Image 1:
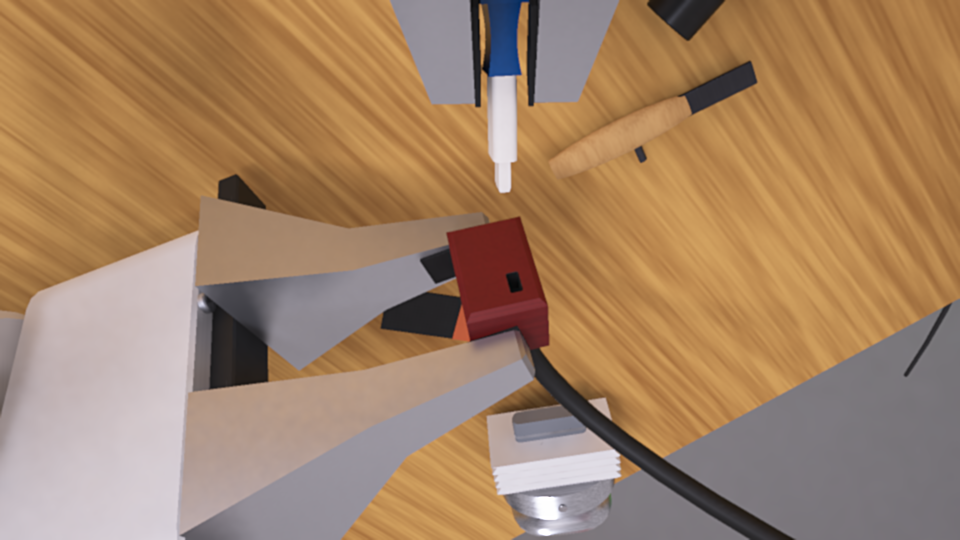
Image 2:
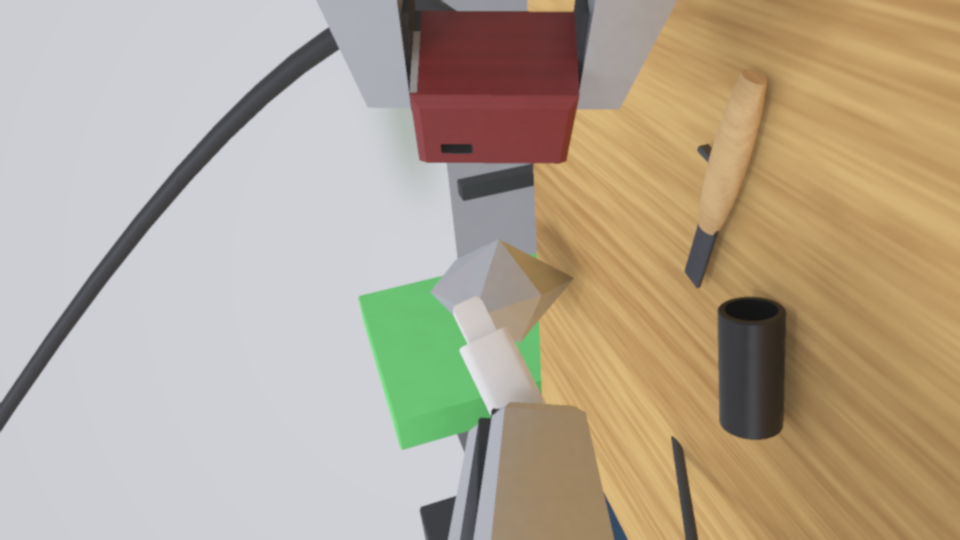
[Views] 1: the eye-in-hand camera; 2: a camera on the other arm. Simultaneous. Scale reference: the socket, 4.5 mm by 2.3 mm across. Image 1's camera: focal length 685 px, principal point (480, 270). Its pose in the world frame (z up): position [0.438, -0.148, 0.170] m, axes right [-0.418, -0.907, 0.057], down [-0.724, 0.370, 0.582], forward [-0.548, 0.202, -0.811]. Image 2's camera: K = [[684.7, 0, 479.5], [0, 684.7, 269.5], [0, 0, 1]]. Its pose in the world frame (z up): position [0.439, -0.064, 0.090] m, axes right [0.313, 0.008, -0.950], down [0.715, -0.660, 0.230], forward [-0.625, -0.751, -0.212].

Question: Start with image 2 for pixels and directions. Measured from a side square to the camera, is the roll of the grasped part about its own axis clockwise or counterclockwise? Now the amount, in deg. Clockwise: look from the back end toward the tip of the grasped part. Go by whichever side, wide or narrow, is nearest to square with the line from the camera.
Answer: 7° clockwise
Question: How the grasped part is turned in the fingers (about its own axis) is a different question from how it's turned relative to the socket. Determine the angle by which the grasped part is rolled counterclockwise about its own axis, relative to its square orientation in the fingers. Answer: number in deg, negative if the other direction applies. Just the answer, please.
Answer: 10
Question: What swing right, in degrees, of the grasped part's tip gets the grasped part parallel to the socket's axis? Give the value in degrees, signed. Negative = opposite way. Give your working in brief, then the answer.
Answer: Tip at (465, 302)
10 mm back along its center line: (499, 371)
If it were straight, that would be at (463, 377)
The difference has a component of 36.2 px right
At about 7.97 px/mm, that's 36.2 / 7.97 = 4.5 mm
Its back end leans asin(4.5 / 10) = 27° that way, so its tip points left
So: 27
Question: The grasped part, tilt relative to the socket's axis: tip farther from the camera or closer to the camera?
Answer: Closer
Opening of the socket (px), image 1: (514, 282)
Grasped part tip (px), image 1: (502, 188)
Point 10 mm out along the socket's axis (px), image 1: (510, 249)
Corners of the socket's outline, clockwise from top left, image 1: (505, 274), (517, 271), (523, 290), (510, 293)
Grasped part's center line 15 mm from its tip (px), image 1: (501, 94)
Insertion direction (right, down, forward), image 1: [0.10, 0.58, 0.80]
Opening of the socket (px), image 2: (456, 148)
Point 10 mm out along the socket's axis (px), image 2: (455, 209)
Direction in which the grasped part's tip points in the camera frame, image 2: [-0.44, -0.87, 0.23]
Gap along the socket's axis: 23.9 mm
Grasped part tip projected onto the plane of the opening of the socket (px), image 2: (468, 148)
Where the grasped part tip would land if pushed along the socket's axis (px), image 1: (512, 275)
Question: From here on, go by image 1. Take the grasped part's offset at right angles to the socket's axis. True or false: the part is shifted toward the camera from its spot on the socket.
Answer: False
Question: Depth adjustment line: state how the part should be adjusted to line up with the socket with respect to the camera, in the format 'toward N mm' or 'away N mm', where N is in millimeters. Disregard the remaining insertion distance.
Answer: toward 1.7 mm
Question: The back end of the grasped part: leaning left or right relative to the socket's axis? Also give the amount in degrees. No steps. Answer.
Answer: 5° right
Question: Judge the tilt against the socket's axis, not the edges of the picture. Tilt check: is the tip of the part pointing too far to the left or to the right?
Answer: left
